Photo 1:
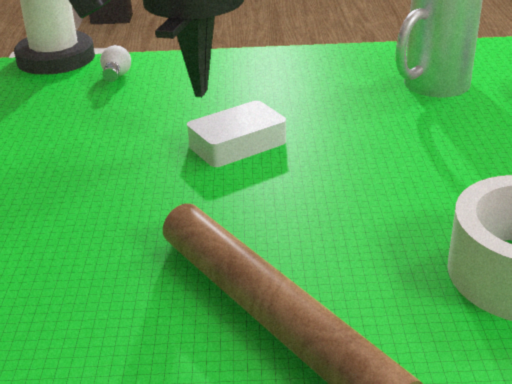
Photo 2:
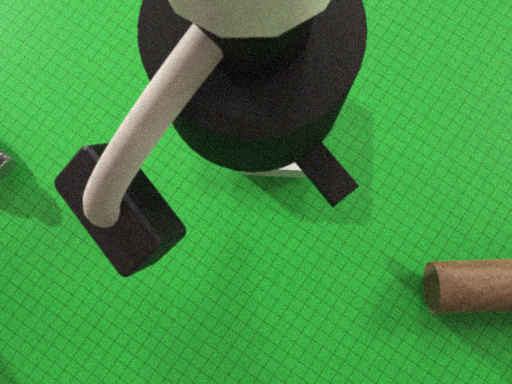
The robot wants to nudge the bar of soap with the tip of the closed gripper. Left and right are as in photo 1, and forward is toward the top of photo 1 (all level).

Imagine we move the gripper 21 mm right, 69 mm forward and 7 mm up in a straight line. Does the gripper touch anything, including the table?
No.
